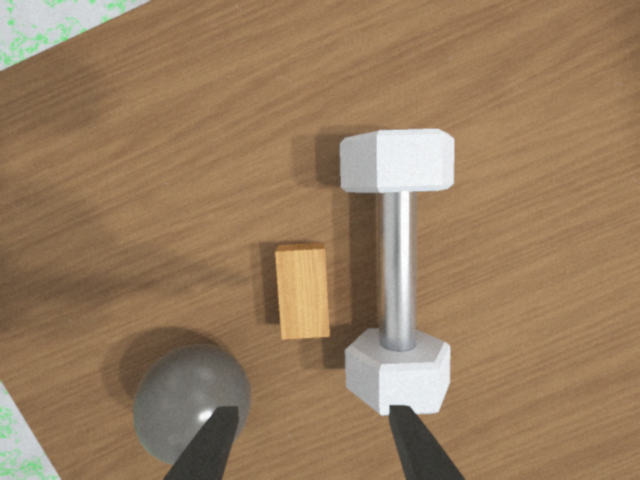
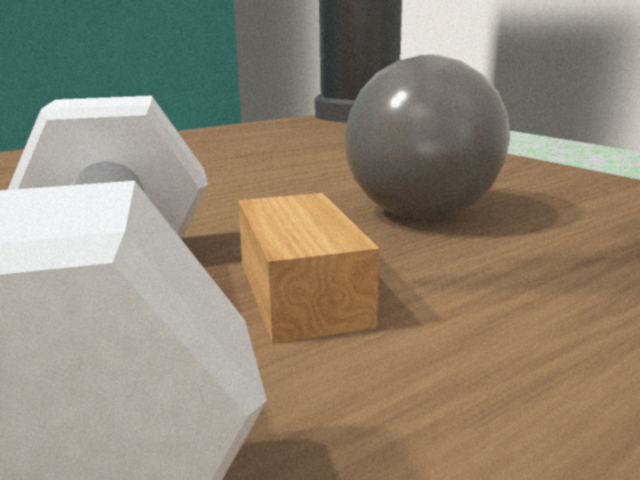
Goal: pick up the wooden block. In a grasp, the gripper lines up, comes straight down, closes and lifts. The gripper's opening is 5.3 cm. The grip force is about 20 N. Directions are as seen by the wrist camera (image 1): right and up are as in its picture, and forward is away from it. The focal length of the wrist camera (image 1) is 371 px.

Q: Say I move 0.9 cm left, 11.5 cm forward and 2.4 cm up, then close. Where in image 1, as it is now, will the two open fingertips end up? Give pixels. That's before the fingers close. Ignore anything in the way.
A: [262, 295] and [342, 295]

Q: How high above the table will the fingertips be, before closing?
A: 2.2 cm

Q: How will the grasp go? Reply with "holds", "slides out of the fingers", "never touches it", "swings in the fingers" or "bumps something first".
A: holds
